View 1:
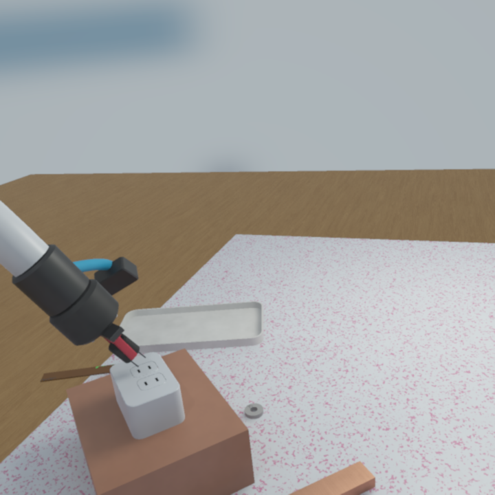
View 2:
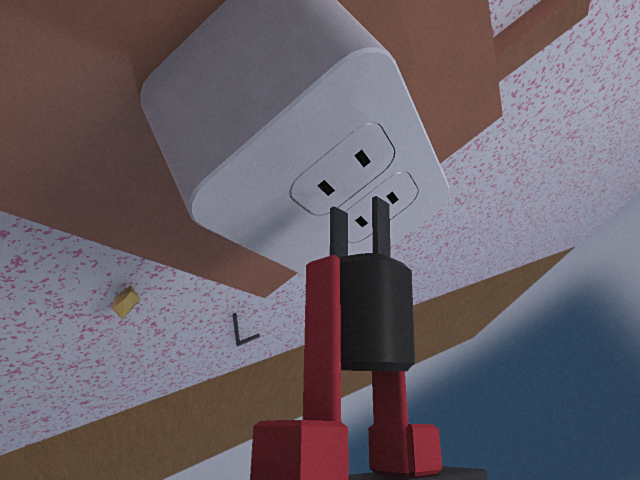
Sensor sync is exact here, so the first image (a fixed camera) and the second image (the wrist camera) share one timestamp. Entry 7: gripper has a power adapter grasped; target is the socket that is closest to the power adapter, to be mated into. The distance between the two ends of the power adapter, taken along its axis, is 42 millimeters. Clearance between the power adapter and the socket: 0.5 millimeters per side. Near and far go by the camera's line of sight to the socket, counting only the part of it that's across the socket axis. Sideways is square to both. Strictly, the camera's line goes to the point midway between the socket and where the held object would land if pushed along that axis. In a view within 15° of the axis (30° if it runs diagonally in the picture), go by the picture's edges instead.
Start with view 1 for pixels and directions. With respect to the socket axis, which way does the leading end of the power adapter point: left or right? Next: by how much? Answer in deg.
right, 32 degrees
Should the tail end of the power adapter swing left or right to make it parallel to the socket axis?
right
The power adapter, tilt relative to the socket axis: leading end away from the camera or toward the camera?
away
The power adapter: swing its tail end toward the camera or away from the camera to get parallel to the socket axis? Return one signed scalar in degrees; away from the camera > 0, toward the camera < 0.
9
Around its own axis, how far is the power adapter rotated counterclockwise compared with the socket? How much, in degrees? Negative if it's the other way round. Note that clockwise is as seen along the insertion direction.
12
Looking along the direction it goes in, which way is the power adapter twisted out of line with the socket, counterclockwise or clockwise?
It's twisted 12° counterclockwise out of line.
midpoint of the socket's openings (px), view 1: [144, 369]
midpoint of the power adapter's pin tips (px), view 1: [141, 361]
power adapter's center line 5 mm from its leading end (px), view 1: [138, 359]
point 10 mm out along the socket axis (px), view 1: [142, 361]
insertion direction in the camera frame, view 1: [0.10, 0.93, 0.36]
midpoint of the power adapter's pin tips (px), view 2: [359, 204]
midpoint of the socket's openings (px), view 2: [344, 173]
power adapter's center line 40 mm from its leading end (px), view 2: [360, 362]
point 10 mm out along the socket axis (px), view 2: [362, 199]
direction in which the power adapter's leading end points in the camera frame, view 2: [0.02, -0.97, 0.26]
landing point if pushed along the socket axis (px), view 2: [339, 176]
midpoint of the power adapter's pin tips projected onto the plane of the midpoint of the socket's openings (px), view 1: [142, 369]
